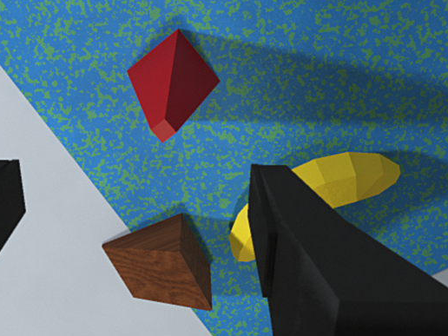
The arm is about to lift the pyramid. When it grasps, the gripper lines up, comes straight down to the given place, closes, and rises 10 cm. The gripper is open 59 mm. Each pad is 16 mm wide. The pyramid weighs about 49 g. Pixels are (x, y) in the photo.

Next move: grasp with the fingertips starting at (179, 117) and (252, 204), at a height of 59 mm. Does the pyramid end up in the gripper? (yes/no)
no
